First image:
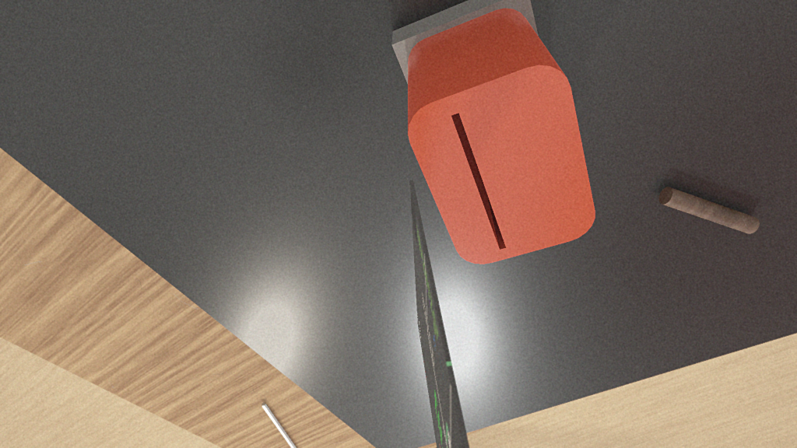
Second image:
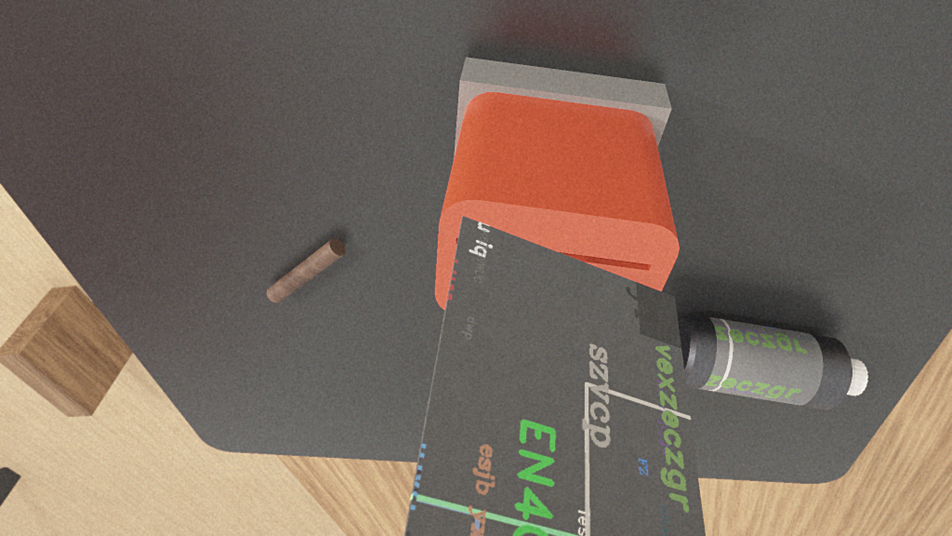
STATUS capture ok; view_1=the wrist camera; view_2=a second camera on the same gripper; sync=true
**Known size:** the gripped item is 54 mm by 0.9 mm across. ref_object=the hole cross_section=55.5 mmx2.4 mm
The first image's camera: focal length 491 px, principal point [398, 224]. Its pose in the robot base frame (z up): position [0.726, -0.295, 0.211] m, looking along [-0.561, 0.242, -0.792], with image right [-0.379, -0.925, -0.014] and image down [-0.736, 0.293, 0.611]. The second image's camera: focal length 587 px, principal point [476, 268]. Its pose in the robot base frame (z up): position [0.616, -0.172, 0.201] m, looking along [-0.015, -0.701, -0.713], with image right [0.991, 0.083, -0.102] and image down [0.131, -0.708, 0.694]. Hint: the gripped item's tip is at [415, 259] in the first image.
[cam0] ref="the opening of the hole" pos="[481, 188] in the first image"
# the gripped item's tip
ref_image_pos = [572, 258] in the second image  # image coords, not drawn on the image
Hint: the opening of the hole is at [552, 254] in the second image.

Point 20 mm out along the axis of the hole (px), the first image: [489, 225]
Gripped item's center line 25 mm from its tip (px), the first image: [426, 322]
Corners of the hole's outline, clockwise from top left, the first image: [451, 115], [458, 112], [506, 247], [499, 249]
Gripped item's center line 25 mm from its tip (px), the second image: [572, 353]
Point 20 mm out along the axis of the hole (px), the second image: [552, 306]
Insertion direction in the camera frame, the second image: [0.10, -0.69, 0.71]
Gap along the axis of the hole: 26 mm
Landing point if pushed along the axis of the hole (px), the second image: [571, 189]
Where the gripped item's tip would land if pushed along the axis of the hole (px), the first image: [414, 207]

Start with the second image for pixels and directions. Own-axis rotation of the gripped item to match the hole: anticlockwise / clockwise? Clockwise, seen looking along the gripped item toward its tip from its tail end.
Anticlockwise

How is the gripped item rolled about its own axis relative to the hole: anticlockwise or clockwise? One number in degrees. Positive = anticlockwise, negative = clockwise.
-18.4

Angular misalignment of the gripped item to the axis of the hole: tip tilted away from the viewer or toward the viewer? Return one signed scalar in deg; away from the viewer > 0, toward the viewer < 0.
-5.8

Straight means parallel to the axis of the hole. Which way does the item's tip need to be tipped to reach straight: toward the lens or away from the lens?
Away from the lens, by 5.8°.

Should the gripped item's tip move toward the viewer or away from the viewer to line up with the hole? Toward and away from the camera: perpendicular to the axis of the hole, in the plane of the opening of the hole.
Away

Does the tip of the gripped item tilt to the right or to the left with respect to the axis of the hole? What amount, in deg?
1.3 degrees right

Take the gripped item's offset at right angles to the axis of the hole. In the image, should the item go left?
Yes

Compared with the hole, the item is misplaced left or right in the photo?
Right

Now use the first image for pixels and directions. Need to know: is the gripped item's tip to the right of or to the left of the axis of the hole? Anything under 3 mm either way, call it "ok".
Left

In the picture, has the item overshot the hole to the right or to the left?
It has overshot to the left.
